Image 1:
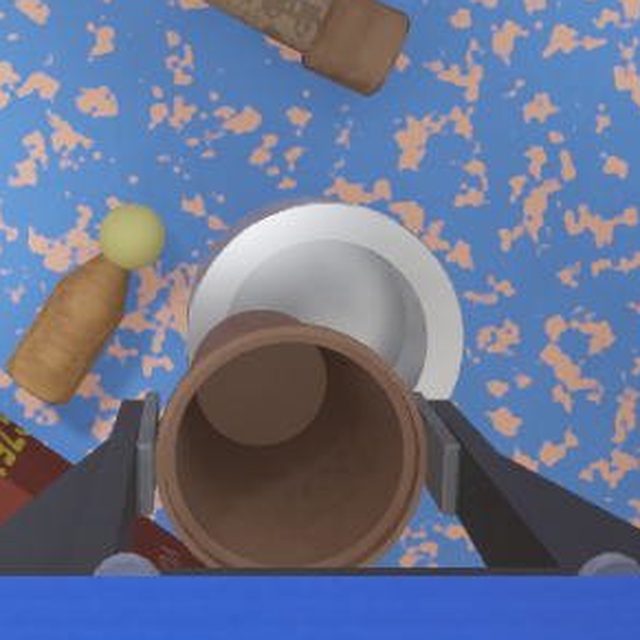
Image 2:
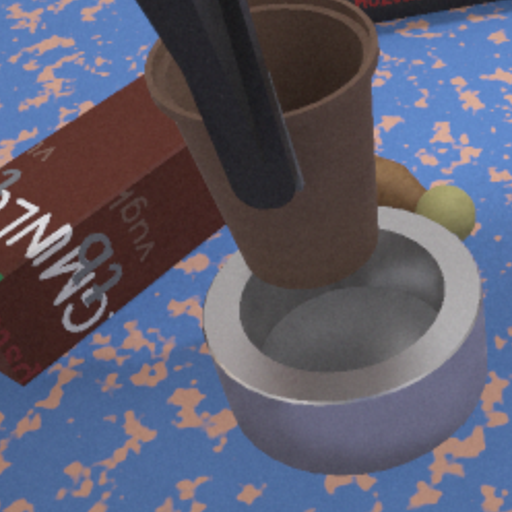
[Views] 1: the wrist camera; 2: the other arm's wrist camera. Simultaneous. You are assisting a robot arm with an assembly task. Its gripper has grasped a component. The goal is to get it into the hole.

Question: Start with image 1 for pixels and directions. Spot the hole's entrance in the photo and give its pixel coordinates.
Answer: [325, 341]
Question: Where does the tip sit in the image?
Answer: [260, 379]
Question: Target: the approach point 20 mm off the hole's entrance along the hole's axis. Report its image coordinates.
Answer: [344, 370]
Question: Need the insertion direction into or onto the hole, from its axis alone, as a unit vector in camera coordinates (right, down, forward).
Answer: [0.00, -0.07, 1.00]
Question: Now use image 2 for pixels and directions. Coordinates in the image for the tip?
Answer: [310, 239]
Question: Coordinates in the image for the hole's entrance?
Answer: [342, 294]
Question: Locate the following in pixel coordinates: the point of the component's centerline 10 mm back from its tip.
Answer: [299, 197]
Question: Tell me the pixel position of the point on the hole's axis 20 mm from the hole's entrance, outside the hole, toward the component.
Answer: [322, 205]
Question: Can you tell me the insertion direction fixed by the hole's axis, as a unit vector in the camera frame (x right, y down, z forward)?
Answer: [0.05, 0.66, 0.75]
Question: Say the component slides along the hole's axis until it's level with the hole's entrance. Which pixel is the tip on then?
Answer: [313, 251]
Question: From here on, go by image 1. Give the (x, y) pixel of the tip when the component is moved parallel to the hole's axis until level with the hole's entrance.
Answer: [259, 375]
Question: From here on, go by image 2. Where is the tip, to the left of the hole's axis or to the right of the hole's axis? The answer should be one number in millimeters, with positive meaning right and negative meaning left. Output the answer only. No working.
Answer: -3.3
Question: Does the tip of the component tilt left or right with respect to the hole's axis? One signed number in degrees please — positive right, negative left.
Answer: +1
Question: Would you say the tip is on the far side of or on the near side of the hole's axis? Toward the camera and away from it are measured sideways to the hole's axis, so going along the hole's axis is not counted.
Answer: Far side
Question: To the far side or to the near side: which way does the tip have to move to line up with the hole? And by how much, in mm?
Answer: Near side, 12.7 mm
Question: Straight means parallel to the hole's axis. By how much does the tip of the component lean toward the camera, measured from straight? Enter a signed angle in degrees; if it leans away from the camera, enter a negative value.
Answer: -2°
